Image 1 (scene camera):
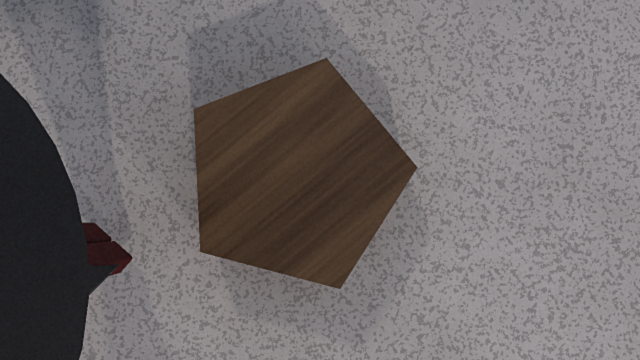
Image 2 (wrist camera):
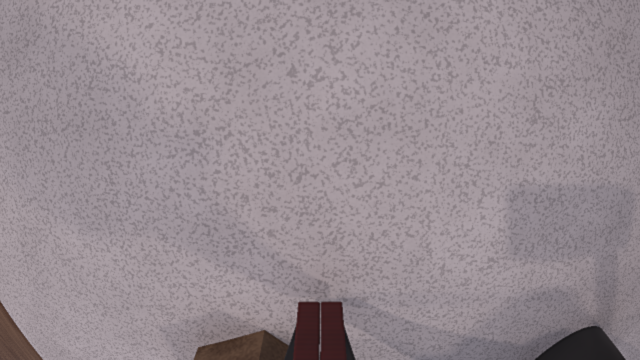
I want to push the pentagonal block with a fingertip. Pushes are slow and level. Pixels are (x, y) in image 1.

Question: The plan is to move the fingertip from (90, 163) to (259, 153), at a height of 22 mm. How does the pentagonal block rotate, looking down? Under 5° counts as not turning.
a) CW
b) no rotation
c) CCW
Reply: a
